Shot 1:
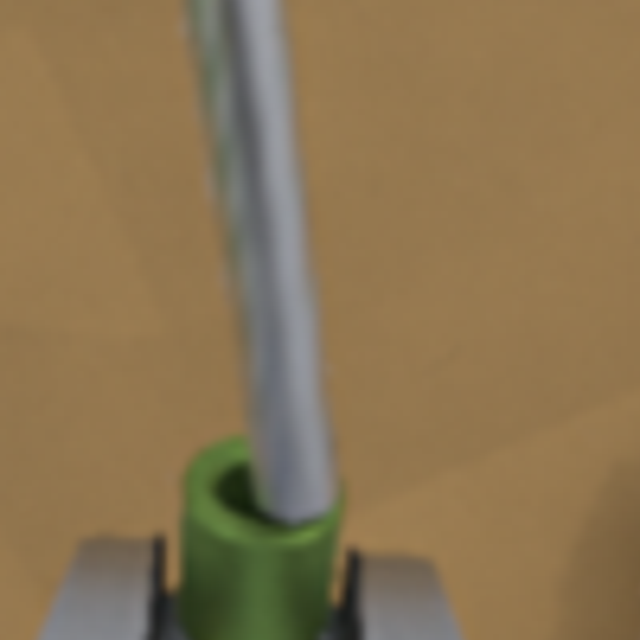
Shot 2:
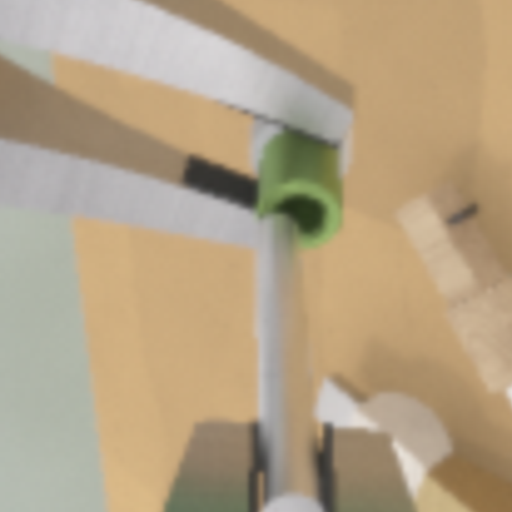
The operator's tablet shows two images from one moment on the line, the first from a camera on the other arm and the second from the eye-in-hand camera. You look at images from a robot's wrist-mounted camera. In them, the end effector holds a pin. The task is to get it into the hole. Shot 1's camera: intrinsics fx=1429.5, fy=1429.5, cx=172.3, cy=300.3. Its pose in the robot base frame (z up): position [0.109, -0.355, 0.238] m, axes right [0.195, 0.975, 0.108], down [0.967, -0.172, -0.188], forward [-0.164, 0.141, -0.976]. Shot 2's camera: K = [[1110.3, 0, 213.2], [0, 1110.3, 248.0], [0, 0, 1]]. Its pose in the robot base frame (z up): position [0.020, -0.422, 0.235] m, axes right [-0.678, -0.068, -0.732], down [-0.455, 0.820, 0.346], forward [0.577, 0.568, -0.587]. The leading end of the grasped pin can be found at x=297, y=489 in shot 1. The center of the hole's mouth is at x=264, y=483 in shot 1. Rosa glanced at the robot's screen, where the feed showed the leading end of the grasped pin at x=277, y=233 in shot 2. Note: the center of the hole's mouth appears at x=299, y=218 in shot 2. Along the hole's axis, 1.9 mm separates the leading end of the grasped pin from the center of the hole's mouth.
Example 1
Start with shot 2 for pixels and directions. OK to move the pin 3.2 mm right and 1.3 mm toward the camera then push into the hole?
No. Tilt the pin's rear end 3 degrees left and 10 degrees away from the camera, pivoting on its tip. Then make that move, and push it straight in.
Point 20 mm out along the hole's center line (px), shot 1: x=283, y=264
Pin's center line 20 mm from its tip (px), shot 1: x=268, y=268
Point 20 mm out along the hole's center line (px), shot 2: x=299, y=313
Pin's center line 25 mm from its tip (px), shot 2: x=282, y=331
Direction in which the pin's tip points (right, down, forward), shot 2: [0.02, -0.50, 0.87]
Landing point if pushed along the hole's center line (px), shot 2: x=277, y=225
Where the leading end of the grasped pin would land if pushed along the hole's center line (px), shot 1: x=295, y=508
